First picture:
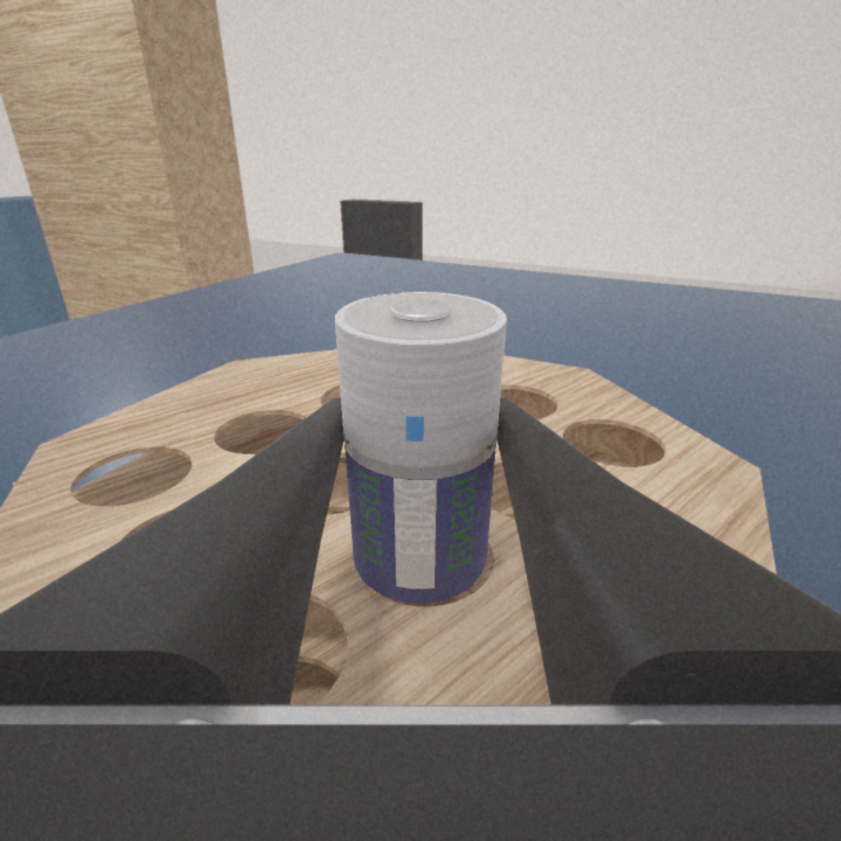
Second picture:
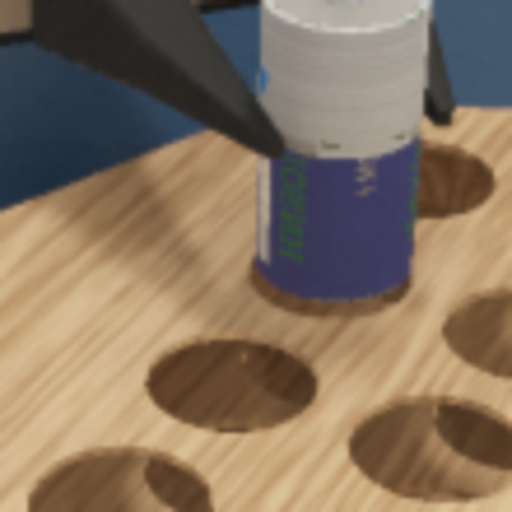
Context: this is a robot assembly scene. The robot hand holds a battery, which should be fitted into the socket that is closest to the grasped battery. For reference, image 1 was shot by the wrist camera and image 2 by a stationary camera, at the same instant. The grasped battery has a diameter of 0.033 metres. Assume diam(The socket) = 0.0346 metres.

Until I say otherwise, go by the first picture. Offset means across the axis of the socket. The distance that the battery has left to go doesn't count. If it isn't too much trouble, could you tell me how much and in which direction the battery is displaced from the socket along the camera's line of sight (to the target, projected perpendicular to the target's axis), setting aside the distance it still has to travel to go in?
1.5 mm toward the camera
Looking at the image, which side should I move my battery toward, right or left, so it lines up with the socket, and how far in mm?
Right, 1.3 mm
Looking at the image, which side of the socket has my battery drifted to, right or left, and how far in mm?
Left, 1.3 mm
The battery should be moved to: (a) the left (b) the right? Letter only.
b
